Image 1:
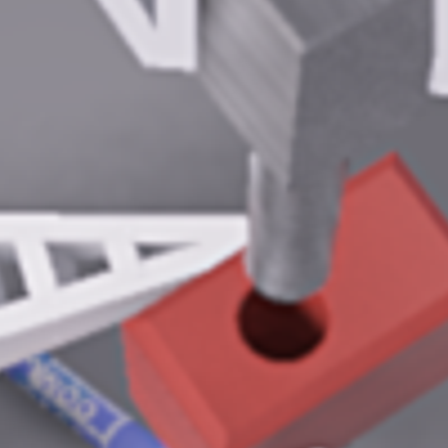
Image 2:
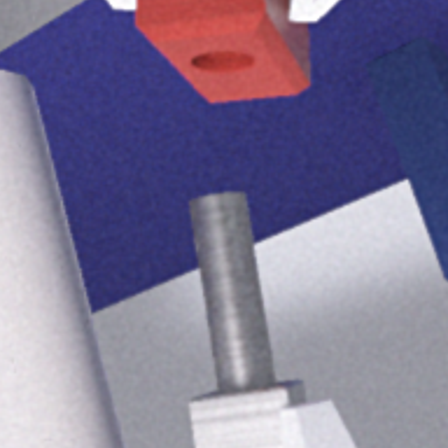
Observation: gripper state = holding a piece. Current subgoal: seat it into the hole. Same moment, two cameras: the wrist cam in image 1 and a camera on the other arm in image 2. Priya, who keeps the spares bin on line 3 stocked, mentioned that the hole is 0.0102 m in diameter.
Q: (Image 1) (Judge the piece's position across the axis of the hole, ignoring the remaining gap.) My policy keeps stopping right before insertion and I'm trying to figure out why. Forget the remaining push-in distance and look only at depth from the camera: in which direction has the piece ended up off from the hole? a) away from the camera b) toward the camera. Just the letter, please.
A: b

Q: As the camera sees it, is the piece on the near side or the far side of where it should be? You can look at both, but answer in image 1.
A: the near side

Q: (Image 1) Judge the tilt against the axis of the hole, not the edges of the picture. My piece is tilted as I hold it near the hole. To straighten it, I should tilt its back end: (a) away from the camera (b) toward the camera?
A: b

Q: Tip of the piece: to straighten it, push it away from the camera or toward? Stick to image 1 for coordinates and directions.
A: Away

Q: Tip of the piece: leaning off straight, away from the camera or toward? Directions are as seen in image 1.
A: Toward
